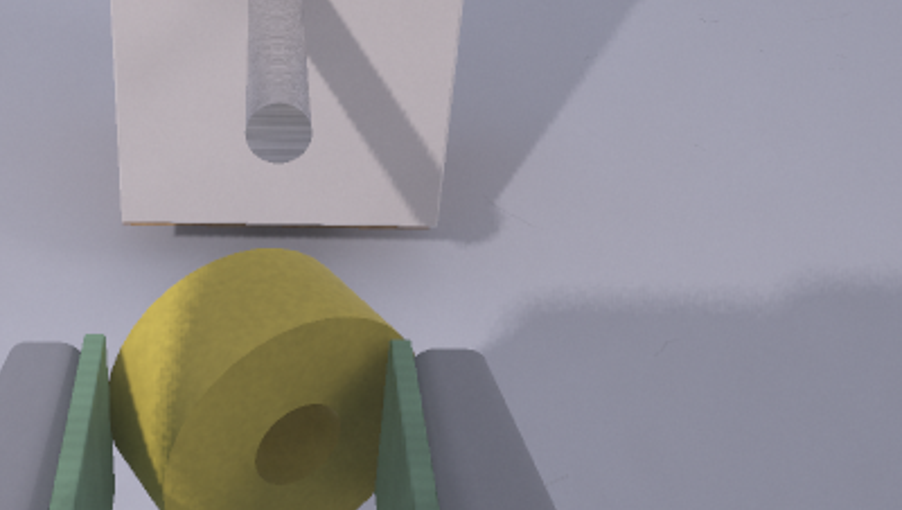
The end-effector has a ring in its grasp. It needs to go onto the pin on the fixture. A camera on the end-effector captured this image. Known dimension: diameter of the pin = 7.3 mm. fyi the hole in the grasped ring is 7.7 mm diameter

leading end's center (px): (231, 368)
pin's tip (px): (278, 133)
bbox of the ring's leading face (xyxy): [104, 247, 347, 479]
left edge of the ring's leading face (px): (104, 412)
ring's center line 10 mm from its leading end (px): (292, 438)
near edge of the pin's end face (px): (279, 103)
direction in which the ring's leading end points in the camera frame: [-0.47, -0.50, 0.73]
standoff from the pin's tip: 38 mm
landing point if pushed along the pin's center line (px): (238, 154)
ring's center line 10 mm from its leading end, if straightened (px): (228, 447)
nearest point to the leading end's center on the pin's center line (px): (284, 343)
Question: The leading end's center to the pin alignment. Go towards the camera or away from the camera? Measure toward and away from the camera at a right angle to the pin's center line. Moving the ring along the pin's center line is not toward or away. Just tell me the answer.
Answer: towards
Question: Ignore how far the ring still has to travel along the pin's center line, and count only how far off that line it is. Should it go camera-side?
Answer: Yes.
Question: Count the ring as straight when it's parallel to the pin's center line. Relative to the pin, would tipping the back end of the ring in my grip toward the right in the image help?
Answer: No
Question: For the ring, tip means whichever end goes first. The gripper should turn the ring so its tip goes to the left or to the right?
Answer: So the tip goes to the right.
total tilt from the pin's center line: 30 degrees
